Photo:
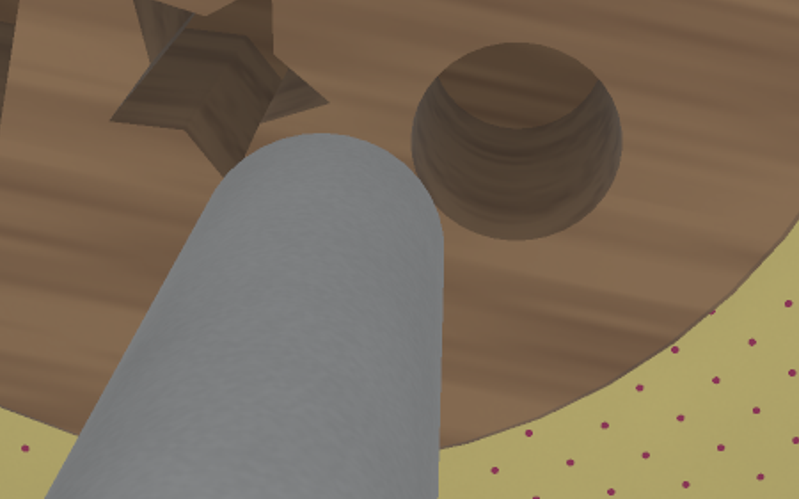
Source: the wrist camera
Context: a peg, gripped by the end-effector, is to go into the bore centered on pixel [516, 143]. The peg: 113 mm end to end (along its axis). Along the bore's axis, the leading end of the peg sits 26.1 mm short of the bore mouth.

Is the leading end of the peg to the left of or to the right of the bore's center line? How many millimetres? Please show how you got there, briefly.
Tip at (321,251), bore at (516,143)
Gap along the axis ≈ 26.1 mm
Pushed straight in, it lands at (350,160)
Its miss has a component of 160.7 px to the left
Scale that way ≈ 7.93 px/mm
Offset = 160.7 / 7.93 = 20.3 mm
=> left, 20.3 mm

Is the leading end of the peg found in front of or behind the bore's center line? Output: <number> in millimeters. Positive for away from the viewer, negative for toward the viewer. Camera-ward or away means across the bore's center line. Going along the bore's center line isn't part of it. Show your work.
Tip at (321,251), bore at (516,143)
Gap along the axis ≈ 26.1 mm
Pushed straight in, it lands at (350,160)
Its miss has a component of 43.2 px away from the viewer
Scale that way ≈ 7.41 px/mm
Offset = 43.2 / 7.41 = 5.8 mm
=> +5.8

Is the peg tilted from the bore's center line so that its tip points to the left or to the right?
left

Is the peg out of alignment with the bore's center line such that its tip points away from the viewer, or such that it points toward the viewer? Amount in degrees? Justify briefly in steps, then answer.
If it were straight, the peg would be seen about 27° from end-on
It's seen about 21° from end-on
Its tail end leans 27 - 21 = 6° toward the viewer, so its tip points away from the viewer
=> away, 6°

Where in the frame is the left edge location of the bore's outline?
(412,126)

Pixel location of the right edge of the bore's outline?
(620,160)

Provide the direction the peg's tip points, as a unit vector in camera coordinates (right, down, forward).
[-0.09, -0.15, 0.98]
